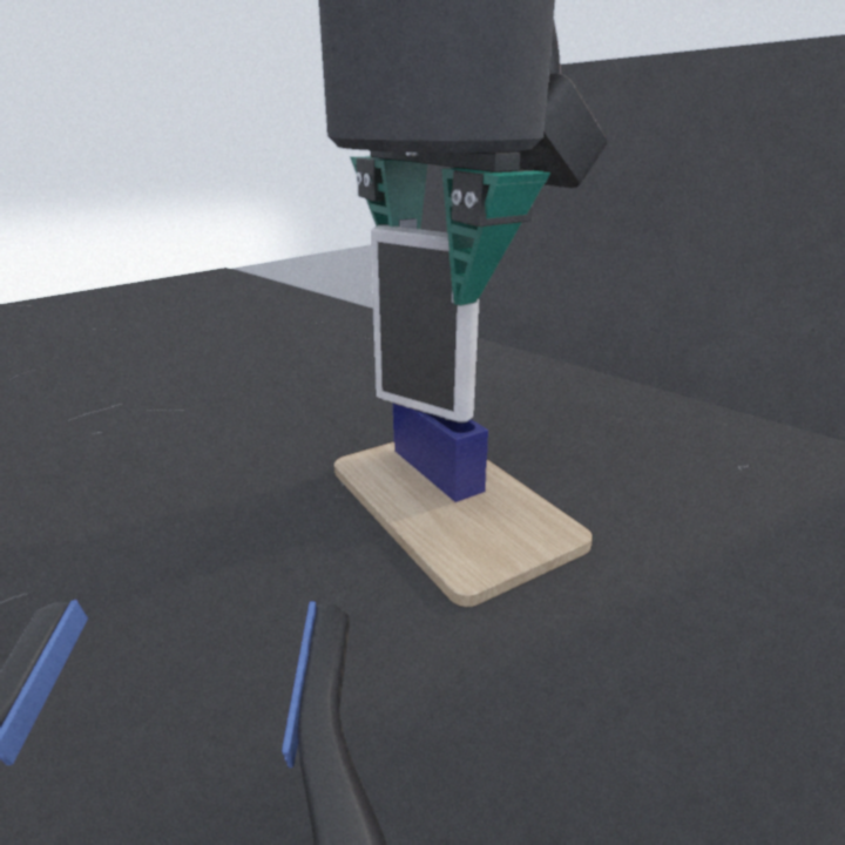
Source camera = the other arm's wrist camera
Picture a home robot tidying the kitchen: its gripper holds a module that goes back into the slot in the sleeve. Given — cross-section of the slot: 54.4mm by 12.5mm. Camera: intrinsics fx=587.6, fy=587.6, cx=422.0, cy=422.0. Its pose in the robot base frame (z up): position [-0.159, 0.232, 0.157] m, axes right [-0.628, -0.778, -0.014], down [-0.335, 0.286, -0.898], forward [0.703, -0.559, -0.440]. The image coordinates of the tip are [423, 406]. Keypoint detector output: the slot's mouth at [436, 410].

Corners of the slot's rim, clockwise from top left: [398, 395], [419, 389], [480, 428], [457, 435]
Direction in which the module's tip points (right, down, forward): [0.00, 0.88, 0.47]
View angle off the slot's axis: 65 degrees
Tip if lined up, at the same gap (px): [436, 408]
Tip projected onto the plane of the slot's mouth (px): [423, 408]
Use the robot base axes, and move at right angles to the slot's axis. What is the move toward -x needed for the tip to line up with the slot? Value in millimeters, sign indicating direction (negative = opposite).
+6.2
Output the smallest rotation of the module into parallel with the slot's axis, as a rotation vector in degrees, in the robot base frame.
[0, 2, 0]
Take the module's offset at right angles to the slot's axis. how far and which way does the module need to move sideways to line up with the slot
6.7 mm right
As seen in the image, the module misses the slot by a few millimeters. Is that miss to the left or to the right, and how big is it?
To the left, 6.7 mm
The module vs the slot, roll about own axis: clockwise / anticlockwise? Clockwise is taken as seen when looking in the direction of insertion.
Anticlockwise
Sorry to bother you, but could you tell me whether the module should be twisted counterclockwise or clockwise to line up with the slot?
Clockwise
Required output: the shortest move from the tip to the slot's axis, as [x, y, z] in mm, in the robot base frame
[-6.2, -3.6, 0.0]
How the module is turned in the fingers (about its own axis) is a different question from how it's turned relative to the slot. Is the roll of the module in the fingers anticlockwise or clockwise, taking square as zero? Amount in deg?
Anticlockwise, 25 degrees
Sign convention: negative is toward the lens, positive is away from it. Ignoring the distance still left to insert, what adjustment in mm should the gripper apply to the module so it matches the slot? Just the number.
-2.5
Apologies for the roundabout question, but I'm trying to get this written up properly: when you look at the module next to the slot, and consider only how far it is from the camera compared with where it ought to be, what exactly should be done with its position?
Move it closer to the camera
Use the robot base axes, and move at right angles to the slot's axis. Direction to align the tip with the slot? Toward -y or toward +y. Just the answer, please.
-y
